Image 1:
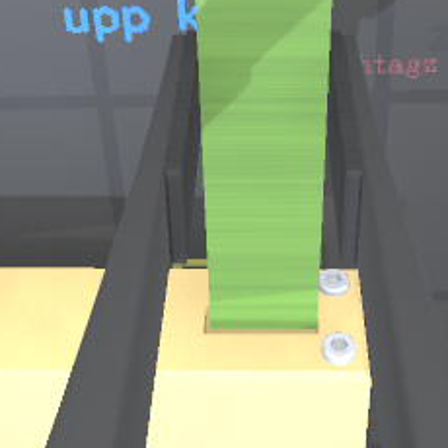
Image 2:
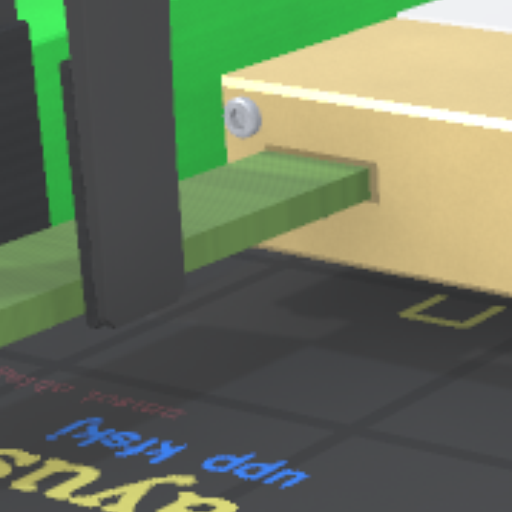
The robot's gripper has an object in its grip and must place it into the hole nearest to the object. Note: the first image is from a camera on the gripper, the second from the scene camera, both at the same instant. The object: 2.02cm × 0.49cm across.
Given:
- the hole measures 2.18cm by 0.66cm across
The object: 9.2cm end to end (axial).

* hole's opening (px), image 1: [261, 320]
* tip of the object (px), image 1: [263, 319]
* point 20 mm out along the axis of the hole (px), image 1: [261, 242]
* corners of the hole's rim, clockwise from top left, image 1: [205, 306], [317, 307], [318, 334], [203, 333]
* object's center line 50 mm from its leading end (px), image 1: [263, 105]
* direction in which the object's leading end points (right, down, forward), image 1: [0.00, 0.86, 0.51]
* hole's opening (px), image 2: [321, 173]
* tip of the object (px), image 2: [318, 174]
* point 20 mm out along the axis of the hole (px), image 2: [235, 207]
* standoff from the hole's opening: 0 mm
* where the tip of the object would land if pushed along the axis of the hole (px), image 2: [319, 173]
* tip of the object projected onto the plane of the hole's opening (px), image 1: [263, 320]
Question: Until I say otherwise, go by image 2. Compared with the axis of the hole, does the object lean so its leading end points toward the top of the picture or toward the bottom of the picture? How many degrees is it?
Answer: 0°
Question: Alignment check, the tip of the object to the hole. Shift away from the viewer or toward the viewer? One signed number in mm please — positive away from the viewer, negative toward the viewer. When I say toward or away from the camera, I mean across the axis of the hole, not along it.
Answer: -1
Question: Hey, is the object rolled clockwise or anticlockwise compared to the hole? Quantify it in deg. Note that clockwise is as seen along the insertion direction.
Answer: 0°
